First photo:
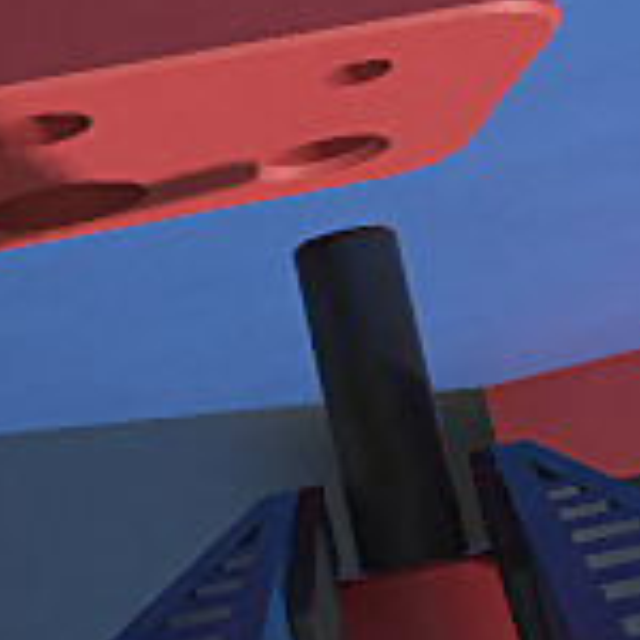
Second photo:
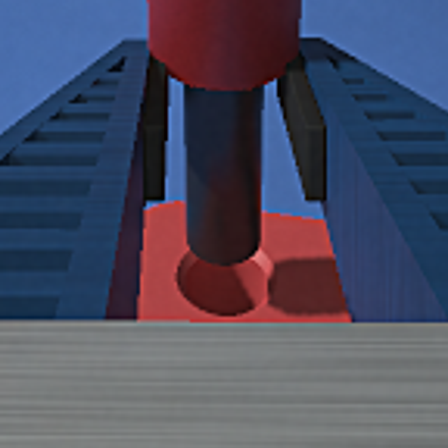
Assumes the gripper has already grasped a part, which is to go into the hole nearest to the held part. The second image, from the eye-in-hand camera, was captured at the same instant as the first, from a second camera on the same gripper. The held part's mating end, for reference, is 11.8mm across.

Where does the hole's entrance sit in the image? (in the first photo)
(320, 158)

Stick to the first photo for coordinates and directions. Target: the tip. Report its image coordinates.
(343, 238)

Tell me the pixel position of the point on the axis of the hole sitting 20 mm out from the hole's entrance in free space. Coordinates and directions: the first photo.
(360, 328)

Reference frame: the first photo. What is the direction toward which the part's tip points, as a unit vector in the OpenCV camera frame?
[-0.21, -0.96, 0.20]

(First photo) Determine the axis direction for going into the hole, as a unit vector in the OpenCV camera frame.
[-0.21, -0.96, 0.20]

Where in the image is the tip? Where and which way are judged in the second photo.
(223, 240)

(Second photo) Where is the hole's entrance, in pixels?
(226, 276)

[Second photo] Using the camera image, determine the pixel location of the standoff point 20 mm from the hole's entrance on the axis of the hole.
(225, 177)

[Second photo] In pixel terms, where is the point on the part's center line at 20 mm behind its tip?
(223, 135)

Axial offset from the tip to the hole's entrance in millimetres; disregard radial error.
10.1 mm

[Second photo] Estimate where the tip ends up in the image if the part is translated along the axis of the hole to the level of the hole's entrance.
(223, 289)

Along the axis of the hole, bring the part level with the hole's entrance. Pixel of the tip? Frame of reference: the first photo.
(323, 152)

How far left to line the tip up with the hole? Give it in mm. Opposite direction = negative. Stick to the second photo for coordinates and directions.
-0.4

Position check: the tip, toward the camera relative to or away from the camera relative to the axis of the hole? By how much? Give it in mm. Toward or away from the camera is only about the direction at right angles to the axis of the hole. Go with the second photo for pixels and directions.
2.7 mm toward

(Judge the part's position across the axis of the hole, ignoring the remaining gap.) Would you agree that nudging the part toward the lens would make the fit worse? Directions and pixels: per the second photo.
Yes
